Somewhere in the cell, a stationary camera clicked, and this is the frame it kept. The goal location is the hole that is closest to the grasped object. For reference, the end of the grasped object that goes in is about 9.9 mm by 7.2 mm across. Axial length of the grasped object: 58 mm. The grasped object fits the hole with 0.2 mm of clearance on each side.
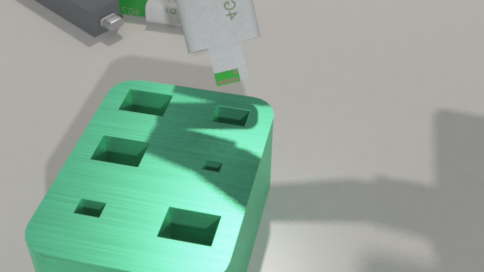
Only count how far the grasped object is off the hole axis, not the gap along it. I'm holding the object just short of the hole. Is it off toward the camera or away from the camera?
It's off away from the camera.

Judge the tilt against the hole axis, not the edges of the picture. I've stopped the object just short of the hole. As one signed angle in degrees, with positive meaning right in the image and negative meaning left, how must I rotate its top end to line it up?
13°

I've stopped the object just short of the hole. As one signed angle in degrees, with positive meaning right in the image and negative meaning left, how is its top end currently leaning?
-13°

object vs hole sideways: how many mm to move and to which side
0.7 mm, left

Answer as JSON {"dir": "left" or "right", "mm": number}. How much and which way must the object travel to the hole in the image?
{"dir": "left", "mm": 0.7}

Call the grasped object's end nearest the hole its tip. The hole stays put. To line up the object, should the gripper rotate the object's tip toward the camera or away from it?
Rotate the tip 35° away from the camera.

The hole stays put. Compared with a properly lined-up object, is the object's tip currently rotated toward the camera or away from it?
The tip is rotated 35° toward the camera.
